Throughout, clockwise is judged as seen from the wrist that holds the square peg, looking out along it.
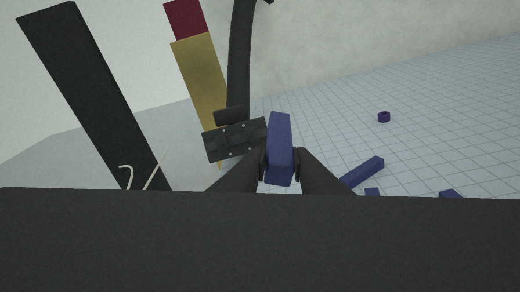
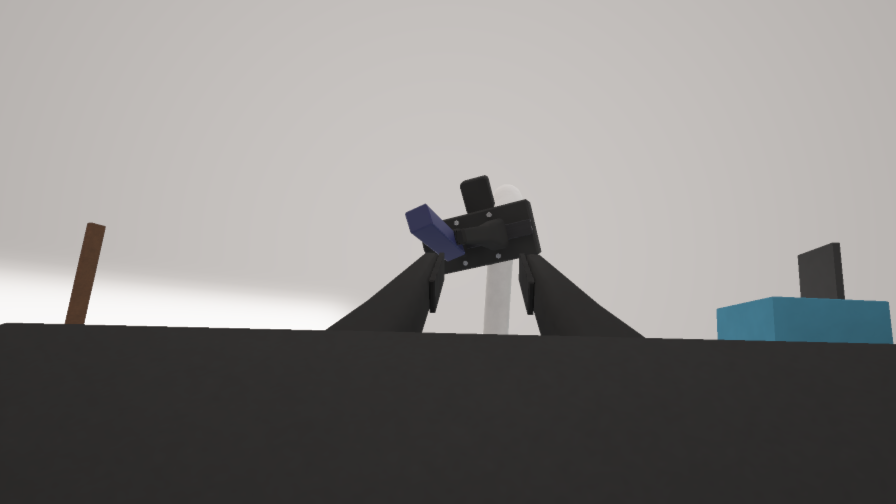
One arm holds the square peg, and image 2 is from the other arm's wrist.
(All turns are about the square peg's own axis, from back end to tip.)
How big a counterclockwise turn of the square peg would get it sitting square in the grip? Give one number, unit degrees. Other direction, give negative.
+11

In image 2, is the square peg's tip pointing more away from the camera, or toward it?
toward
